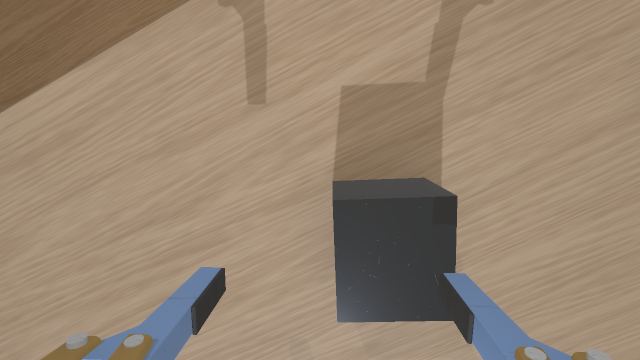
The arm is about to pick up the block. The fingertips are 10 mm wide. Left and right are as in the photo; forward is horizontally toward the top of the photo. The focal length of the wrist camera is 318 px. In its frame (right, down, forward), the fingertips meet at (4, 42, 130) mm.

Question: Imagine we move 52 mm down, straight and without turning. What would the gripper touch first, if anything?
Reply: The block
